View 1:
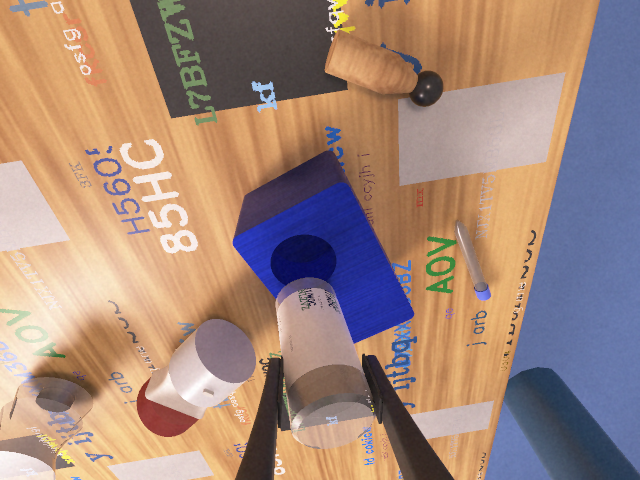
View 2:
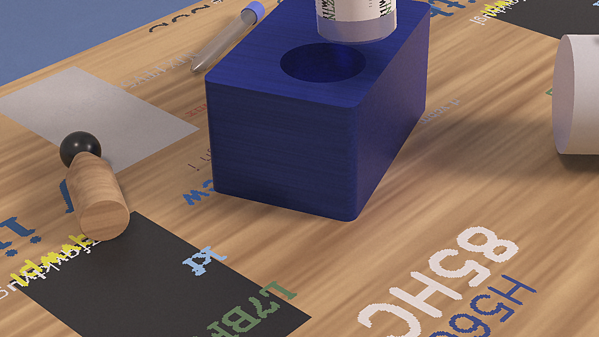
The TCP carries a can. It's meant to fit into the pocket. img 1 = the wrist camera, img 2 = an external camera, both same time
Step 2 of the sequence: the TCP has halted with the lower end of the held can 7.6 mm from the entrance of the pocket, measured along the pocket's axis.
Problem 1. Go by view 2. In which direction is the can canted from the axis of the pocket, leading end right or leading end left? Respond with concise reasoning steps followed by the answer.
Leading end at [357, 31]
10 mm back along its center line: [355, 8]
If it were straight, that would be at [357, 9]
The difference has a component of 1.5 px left
At about 2.43 px/mm, that's 1.5 / 2.43 = 0.6 mm
Its back end leans asin(0.6 / 10) = 3° that way, so its leading end points right
So: right

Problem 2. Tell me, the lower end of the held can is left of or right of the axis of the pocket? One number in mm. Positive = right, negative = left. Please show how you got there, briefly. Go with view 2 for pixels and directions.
Leading end at [357, 31], pocket at [323, 62]
Gap along the axis ≈ 7.6 mm
Pushed straight in, it lands at [357, 48]
Its miss has a component of 34.0 px right
Scale that way ≈ 2.4 px/mm
Offset = 34.0 / 2.4 = 14.2 mm
So: 14.2

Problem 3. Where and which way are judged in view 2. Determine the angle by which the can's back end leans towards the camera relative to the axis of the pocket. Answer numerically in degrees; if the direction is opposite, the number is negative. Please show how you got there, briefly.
If it were straight, the can would be seen about 64° from end-on
It's seen about 69° from end-on
Its back end leans 69 - 64 = 5° away from the camera, so its leading end points towards the camera
So: -5

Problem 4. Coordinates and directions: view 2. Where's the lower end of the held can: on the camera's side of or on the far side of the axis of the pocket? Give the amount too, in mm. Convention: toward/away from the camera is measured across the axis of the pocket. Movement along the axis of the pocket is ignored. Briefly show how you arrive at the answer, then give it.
View 2: leading end at [357, 31], pocket at [323, 62]
View 1: leading end at [305, 299], pocket at [303, 263]
Let g be the gap along the axis, d the offset away from view 2's camera, and s the offset to the right in view 2
s ≈ 14.1 mm
In view 2 it looks 12.4 mm out along the axis: 0.89 g + 0.46 d - 0.01 s = 12.4
In view 1 it looks -0.8 mm across the axis (right is positive): 0.72 d - 0.69 s = -0.8
Solving: g = 7.7 mm, d = 12.4 mm
So: far side, 12.4 mm
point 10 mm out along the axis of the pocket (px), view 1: [304, 274]
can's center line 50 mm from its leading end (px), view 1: [324, 376]
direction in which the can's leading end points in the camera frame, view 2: [0.08, 0.87, 0.48]
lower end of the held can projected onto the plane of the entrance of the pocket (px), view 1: [304, 290]
